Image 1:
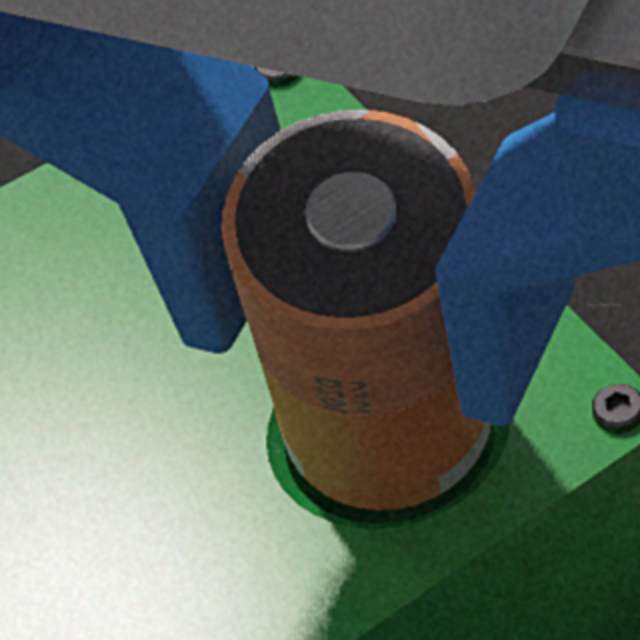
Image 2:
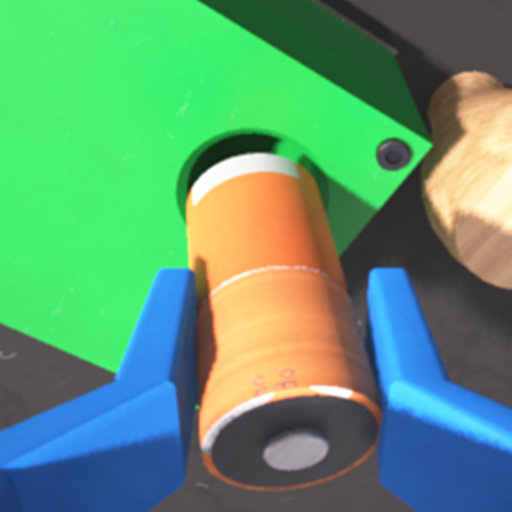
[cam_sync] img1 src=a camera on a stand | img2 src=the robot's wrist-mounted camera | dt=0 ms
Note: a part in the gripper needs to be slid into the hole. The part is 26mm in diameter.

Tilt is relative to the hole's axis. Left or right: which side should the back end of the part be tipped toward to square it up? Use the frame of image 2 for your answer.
Left
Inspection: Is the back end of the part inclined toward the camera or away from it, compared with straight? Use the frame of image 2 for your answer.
The back end is inclined 9° away from the camera.
